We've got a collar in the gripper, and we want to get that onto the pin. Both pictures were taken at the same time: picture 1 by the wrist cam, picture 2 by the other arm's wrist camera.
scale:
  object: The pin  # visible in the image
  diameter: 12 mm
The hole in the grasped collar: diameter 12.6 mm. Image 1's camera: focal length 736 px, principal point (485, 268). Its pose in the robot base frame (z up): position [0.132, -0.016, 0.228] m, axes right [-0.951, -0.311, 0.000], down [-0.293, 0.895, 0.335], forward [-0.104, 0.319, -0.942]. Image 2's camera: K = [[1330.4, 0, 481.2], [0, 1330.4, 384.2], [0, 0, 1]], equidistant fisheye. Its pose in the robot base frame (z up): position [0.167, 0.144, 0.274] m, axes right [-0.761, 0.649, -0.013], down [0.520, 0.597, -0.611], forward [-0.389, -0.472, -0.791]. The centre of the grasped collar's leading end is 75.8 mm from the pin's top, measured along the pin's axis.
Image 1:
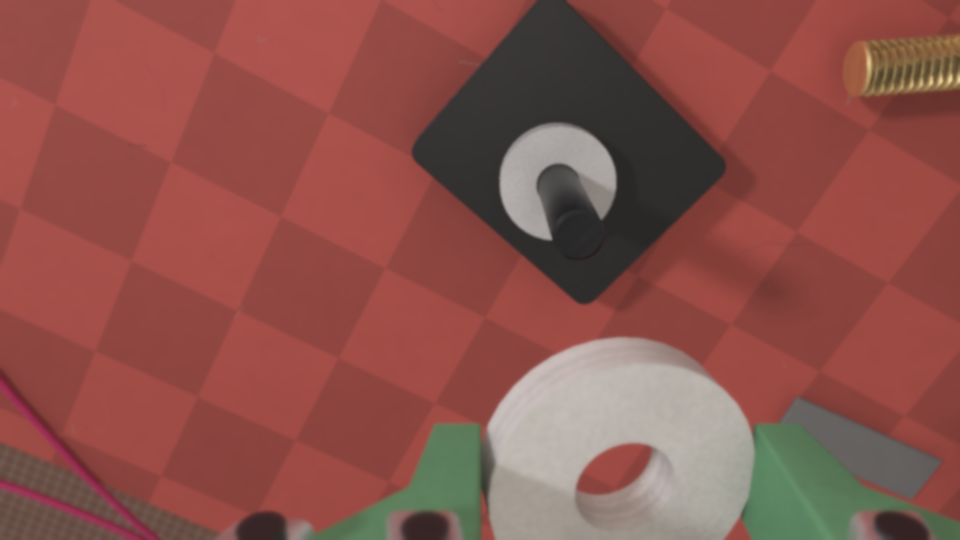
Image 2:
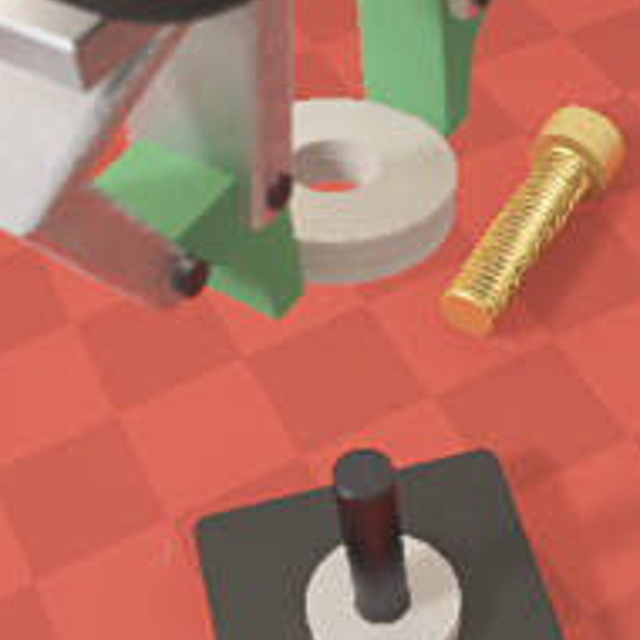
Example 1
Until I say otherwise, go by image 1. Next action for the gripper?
Tilt the collar's rear end 9.0° left and 3.2° to the near side, pivoting on its leading end. Move the collar 7.1 mm right and 4.1 mm to the near side. Then guide it straight on.
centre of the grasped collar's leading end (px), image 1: (606, 454)
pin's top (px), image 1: (578, 236)
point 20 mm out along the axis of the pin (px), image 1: (591, 265)
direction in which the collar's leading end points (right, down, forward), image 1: [-0.17, -0.33, 0.93]
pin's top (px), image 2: (362, 471)
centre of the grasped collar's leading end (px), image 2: (332, 208)
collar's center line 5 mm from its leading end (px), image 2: (332, 178)
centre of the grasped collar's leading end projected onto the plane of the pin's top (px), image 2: (374, 506)
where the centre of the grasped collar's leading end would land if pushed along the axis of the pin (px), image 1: (554, 262)
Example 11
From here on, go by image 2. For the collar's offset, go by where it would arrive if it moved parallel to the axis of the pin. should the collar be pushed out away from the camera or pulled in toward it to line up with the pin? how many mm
pushed out away from the camera, 8.1 mm
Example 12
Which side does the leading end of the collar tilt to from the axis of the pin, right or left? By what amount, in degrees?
6.3° left
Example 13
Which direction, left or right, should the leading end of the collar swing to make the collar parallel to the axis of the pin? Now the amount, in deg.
6.3° right
